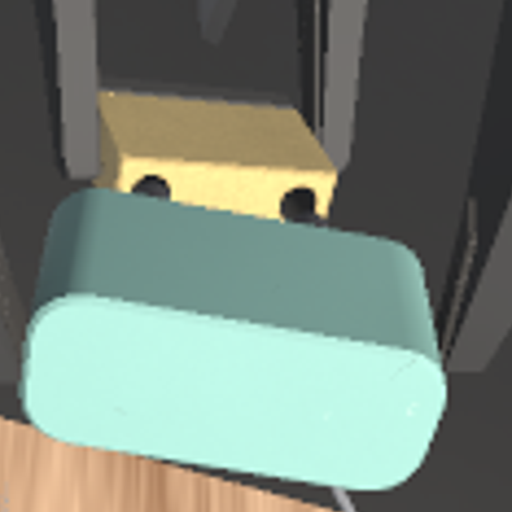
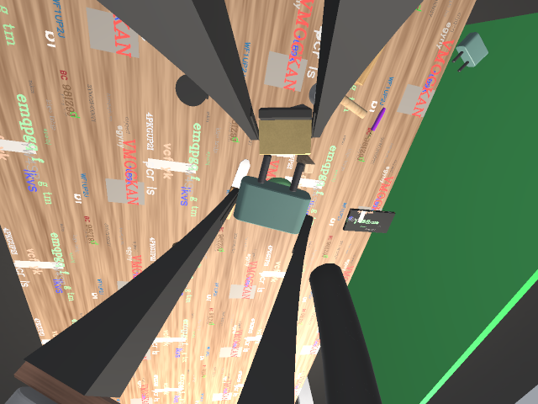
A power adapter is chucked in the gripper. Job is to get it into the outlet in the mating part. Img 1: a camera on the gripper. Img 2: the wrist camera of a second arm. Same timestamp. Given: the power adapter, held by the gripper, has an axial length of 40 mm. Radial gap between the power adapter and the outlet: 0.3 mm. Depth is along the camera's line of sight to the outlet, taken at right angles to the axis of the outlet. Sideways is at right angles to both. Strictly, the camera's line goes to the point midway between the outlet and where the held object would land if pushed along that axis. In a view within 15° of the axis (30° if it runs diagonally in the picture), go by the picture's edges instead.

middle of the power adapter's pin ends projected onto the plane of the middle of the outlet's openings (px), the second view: (284, 153)
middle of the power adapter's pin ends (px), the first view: (231, 212)
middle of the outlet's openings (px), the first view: (225, 199)
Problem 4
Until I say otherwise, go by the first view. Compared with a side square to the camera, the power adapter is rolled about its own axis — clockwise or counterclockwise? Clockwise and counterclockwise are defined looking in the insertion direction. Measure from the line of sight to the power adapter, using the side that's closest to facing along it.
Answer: clockwise
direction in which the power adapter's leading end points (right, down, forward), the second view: [0.26, -0.92, -0.31]
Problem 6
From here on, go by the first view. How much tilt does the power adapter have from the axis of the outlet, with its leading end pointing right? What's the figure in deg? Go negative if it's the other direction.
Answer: 12
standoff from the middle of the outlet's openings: 3.0 mm
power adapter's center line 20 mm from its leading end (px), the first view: (231, 298)
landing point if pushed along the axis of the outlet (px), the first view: (225, 200)
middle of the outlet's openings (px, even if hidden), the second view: (284, 153)
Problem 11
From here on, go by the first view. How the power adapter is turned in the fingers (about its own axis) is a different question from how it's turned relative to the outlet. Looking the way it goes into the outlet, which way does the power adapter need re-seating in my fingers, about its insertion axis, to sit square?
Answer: Counterclockwise
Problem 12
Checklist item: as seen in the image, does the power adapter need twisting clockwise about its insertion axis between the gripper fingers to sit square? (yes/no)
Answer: No
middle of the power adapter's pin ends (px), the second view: (284, 158)
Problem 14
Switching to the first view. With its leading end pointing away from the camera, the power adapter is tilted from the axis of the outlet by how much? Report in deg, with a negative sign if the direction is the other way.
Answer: 9
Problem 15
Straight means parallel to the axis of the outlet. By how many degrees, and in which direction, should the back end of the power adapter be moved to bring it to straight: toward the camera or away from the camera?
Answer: 9°, away from the camera
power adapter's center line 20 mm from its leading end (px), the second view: (275, 191)
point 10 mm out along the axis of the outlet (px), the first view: (247, 241)
